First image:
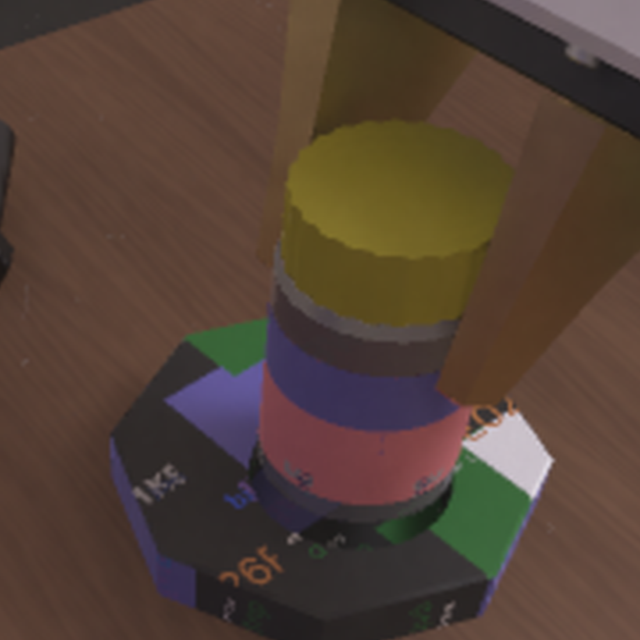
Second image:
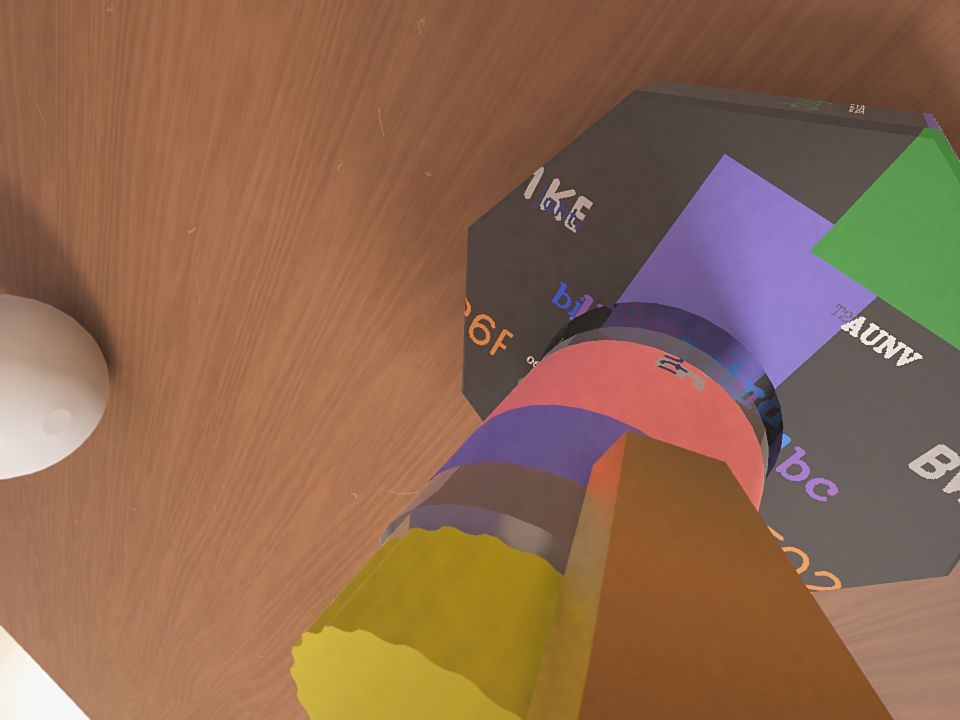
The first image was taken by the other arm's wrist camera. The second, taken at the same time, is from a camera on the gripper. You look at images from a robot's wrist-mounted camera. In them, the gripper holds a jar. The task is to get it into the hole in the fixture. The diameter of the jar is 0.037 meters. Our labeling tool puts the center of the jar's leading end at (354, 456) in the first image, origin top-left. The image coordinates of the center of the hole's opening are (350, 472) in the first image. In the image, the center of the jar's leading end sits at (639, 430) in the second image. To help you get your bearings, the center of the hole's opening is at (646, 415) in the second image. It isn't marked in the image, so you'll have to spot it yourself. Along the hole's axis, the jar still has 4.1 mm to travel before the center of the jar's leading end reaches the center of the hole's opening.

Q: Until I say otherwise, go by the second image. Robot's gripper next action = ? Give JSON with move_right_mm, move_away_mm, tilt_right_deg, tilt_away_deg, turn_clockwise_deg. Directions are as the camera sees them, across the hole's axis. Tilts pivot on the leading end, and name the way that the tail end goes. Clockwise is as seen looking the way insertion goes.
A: {"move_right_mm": 0.0, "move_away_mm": -0.2, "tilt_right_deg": 0, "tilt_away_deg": 0, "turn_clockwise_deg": 0}
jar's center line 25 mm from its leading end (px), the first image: (373, 350)
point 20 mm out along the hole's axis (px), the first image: (365, 391)
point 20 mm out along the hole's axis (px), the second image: (604, 492)
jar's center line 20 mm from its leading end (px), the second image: (593, 512)
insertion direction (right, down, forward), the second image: [0.49, -0.45, 0.74]
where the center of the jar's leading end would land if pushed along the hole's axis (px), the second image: (646, 416)
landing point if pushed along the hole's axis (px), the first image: (351, 472)
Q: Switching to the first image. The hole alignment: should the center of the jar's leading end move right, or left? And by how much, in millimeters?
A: 0 mm
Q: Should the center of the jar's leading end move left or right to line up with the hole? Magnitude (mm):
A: 0 mm
